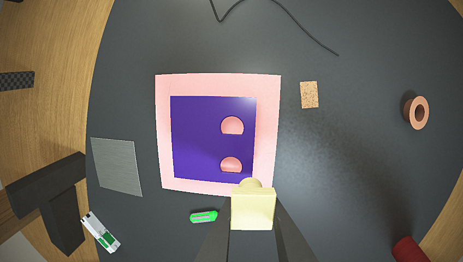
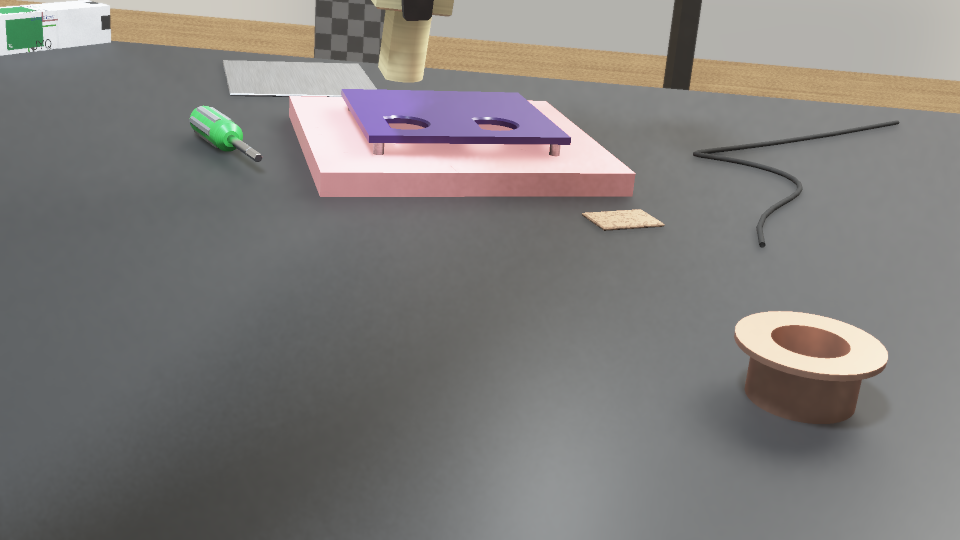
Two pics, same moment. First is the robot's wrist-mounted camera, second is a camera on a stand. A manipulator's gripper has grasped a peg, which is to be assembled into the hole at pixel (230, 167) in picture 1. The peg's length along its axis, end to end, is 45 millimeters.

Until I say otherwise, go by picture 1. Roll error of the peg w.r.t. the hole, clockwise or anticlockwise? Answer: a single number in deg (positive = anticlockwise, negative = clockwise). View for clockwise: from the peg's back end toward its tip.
1
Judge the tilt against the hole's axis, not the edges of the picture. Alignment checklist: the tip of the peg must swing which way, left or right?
right
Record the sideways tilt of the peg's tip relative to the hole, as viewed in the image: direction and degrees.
Left, 4°
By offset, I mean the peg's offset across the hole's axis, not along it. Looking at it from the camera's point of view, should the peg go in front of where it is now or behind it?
front
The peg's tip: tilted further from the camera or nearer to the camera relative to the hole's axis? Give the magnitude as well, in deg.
Further, 5°
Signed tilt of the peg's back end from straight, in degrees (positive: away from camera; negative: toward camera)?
-5°
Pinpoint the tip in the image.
[250, 188]
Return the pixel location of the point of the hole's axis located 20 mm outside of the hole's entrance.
[228, 175]
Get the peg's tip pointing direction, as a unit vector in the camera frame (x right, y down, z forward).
[0.04, -0.16, 0.99]
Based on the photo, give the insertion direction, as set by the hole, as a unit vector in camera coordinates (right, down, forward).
[0.11, -0.23, 0.97]
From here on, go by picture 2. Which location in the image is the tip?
[396, 74]
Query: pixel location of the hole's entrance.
[403, 122]
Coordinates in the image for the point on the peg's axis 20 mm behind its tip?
[402, 29]
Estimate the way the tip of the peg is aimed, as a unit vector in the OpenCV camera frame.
[-0.16, 0.90, 0.40]
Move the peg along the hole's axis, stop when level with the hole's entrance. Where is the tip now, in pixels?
[393, 134]
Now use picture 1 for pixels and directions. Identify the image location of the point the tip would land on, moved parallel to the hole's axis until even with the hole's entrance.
[251, 175]
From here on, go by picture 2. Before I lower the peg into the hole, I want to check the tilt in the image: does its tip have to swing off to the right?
Yes
